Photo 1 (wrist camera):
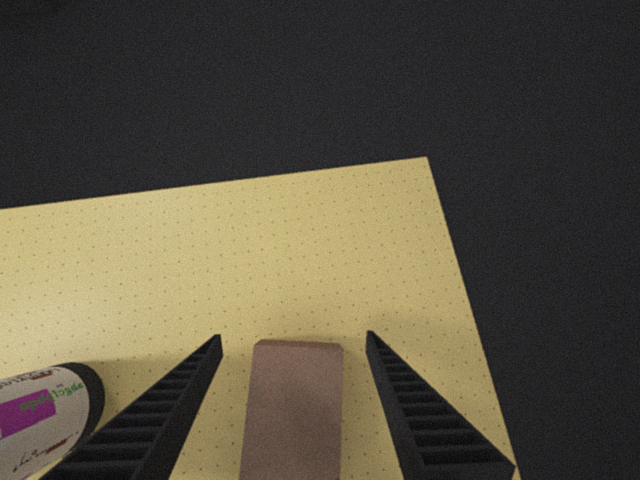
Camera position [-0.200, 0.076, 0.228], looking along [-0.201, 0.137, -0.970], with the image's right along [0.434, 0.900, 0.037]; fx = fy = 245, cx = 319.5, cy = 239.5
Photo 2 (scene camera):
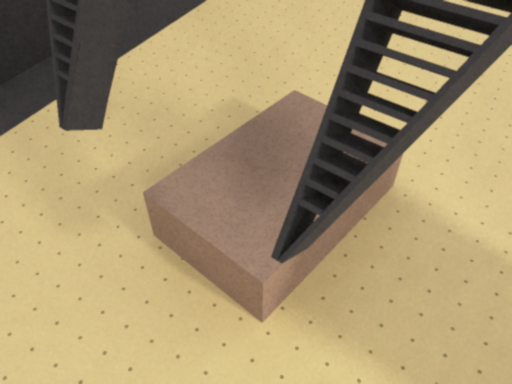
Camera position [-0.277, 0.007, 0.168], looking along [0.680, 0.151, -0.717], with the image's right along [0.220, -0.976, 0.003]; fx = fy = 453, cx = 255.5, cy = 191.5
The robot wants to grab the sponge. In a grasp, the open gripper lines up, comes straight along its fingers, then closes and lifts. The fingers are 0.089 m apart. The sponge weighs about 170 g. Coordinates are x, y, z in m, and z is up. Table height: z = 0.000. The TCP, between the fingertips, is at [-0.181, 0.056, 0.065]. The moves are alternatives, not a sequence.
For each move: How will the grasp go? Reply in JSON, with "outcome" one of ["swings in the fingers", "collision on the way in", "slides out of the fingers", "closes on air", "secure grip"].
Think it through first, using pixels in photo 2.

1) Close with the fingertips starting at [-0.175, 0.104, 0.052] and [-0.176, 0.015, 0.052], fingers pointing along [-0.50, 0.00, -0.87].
Open fingertips: [60, 175] and [298, 217]
Their height above the table: 0.052 m
Way in: clear.
Between the pads: nothing. They close 0.022 m short of it.
Answer: {"outcome": "closes on air"}

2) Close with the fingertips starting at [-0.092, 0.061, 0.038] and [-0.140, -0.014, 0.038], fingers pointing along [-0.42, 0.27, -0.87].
Open fingertips: [232, 98] and [380, 188]
Their height above the table: 0.038 m
Way in: clear.
Between the pads: nothing. They close 0.005 m short of it.
Answer: {"outcome": "closes on air"}

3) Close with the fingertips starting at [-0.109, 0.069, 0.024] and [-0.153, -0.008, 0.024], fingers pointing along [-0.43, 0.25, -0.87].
Open fingertips: [208, 138] and [356, 232]
Their height above the table: 0.024 m
Way in: clear.
The fingers overlap it by 0.011 m from their tips.
Width at the pads: 0.068 m
Once gripped, the pads press on it head-on.
Weight: about 170 g
Center of mass: [280, 188]
The pads can hold that.
Answer: {"outcome": "secure grip"}

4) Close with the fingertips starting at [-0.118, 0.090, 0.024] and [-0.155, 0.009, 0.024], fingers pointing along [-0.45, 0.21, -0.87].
Open fingertips: [162, 142] and [315, 226]
Their height above the table: 0.024 m
Way in: a finger hits the sponge at [335, 205].
Answer: {"outcome": "collision on the way in"}

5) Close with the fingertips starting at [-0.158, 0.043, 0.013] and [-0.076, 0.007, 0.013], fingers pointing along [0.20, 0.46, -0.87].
Open fingertips: [235, 236] and [335, 133]
Their height above the table: 0.013 m
Way in: a finger hits the sponge at [269, 235].
Answer: {"outcome": "collision on the way in"}

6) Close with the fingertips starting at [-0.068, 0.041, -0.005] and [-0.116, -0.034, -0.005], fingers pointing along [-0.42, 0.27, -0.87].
Open fingertips: [277, 139] and [405, 220]
Their height above the table: -0.005 m
Way in: a finger hits the table at [423, 205].
Answer: {"outcome": "collision on the way in"}
